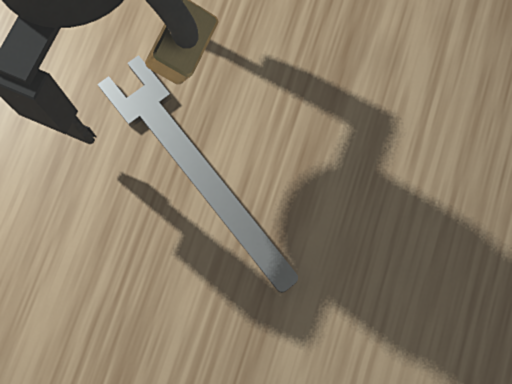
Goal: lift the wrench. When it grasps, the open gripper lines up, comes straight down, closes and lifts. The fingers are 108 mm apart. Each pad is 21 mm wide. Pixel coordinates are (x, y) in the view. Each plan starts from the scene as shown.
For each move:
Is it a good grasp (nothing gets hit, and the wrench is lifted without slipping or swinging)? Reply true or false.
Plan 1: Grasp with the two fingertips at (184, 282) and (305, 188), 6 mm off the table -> true
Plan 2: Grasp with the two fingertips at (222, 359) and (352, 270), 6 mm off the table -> false
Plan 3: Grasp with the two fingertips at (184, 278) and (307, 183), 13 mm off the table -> false
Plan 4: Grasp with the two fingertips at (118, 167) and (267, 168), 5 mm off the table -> true
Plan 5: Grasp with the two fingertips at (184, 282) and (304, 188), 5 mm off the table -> true
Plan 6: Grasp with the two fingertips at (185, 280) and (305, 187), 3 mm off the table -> true
